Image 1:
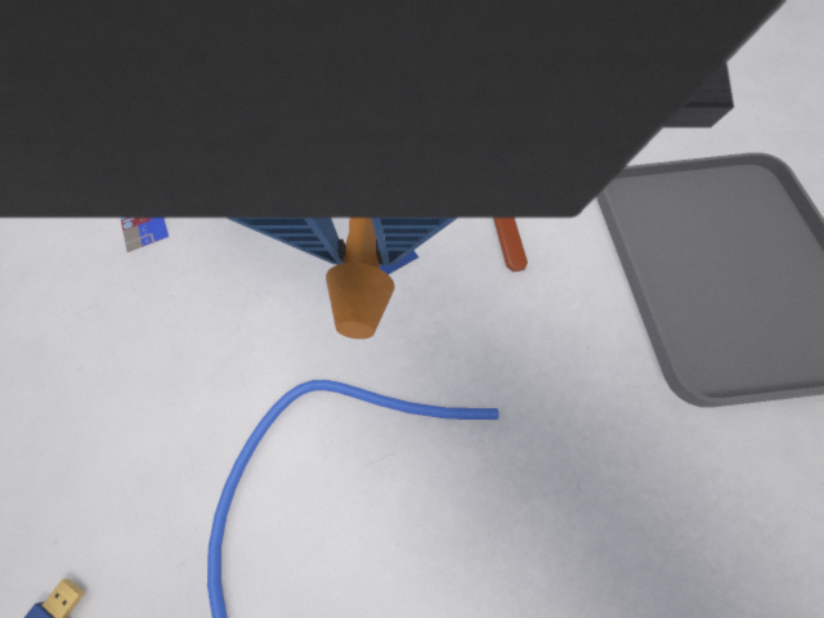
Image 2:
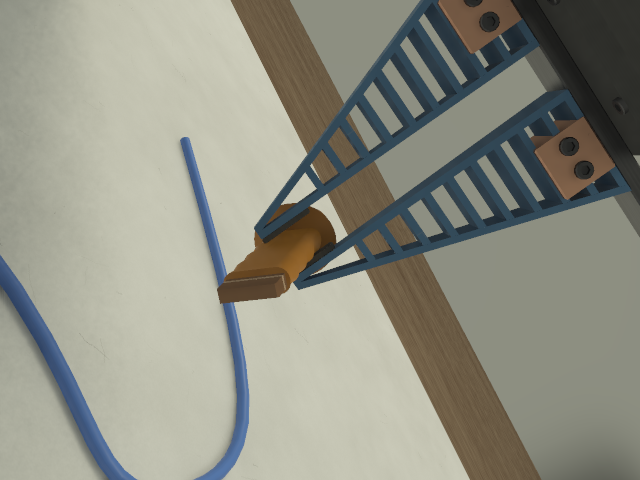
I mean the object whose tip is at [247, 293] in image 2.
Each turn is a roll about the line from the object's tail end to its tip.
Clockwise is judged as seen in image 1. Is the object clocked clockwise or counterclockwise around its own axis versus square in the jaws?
counterclockwise

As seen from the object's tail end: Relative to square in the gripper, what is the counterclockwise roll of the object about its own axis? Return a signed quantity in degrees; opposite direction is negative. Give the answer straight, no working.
25

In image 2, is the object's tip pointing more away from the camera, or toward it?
toward

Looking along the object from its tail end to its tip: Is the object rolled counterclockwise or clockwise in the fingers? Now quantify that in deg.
25 degrees counterclockwise
